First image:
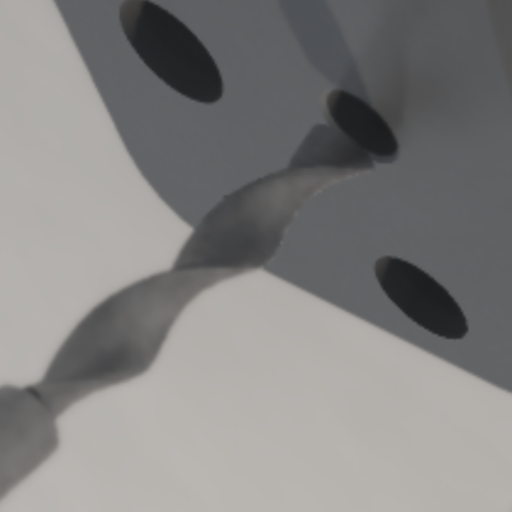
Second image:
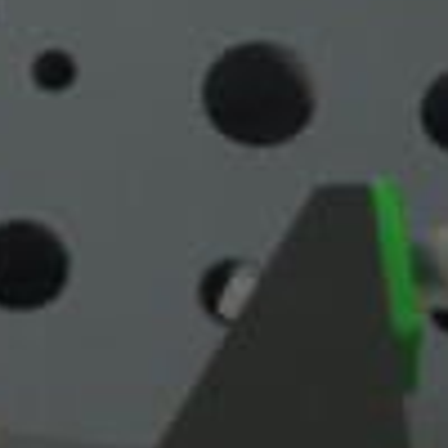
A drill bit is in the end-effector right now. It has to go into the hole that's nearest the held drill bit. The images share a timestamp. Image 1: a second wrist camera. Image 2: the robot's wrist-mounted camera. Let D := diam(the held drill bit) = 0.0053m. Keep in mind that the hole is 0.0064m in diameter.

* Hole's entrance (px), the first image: [358, 126]
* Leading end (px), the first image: [343, 147]
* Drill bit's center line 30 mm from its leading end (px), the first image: [73, 379]
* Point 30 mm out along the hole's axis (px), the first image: [71, 420]
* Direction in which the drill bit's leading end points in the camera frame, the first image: [0.68, -0.53, 0.50]
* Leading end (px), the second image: [239, 292]
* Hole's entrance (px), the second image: [236, 291]
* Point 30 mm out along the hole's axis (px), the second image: [240, 196]
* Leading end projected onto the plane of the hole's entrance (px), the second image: [239, 298]
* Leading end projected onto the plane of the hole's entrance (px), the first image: [364, 126]
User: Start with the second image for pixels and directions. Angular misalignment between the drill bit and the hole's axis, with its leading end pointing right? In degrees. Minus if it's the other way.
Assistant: -16
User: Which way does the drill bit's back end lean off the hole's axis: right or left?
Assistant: Right
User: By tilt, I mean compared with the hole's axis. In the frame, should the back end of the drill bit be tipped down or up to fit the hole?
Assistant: up
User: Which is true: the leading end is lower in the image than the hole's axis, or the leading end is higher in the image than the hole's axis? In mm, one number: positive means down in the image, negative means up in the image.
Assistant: +0.6
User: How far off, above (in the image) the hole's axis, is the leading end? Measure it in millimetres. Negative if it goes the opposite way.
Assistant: -0.6
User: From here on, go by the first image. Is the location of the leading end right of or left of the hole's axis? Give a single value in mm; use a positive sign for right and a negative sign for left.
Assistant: +0.3
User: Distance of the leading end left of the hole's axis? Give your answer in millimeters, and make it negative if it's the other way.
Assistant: -0.3
